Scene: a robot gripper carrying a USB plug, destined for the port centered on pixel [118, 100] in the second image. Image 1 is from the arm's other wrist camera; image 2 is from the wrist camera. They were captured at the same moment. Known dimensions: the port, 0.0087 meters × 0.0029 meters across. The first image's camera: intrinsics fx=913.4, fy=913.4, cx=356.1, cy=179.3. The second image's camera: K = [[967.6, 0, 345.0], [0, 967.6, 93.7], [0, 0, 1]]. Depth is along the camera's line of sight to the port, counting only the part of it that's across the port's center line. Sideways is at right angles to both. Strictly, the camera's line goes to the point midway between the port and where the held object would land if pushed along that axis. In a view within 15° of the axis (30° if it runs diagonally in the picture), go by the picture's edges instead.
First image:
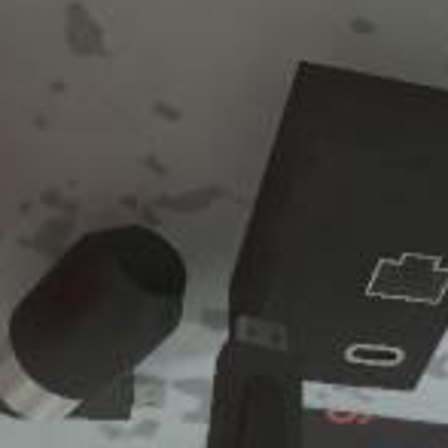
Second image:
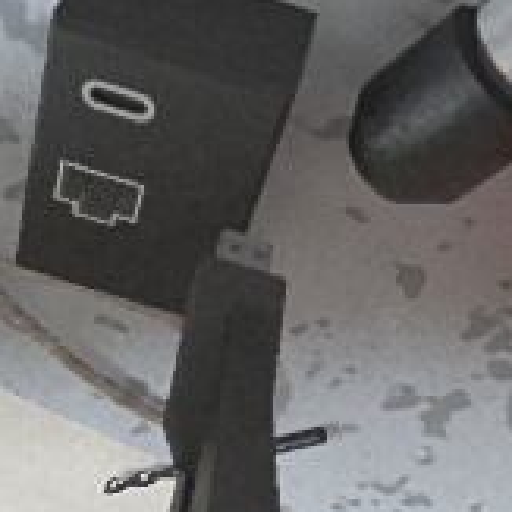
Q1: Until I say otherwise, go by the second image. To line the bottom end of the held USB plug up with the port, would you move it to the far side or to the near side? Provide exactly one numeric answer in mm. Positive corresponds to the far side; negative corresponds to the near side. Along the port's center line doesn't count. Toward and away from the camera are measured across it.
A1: -10.4

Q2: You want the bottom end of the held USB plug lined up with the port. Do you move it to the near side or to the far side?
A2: Near side

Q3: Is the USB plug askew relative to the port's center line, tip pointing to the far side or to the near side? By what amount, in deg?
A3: Near side, 2°

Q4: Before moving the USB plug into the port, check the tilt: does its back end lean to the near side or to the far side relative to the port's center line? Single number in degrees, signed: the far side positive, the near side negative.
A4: 2

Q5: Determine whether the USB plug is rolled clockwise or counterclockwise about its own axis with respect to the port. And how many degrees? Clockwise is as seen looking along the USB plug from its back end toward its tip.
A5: Clockwise, 6°

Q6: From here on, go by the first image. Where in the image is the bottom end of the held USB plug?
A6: (261, 325)

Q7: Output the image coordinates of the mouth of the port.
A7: (374, 354)

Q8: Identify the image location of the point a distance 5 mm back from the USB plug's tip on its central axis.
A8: (260, 348)

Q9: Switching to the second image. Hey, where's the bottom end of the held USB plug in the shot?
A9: (246, 240)

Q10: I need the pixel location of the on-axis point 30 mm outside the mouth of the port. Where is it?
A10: (41, 247)

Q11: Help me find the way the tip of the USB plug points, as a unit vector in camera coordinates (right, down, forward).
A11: [0.04, -0.63, 0.78]

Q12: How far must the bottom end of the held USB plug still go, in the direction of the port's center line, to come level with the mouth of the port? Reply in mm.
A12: 7.2 mm

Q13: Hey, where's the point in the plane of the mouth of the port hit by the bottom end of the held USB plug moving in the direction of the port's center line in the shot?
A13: (256, 207)

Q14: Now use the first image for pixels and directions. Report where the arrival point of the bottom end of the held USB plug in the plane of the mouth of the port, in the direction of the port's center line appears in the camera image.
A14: (260, 291)

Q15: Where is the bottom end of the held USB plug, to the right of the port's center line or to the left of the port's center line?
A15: Left

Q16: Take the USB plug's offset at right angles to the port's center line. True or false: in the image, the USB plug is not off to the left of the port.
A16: False

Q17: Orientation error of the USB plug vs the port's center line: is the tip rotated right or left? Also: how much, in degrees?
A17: Right, 4°
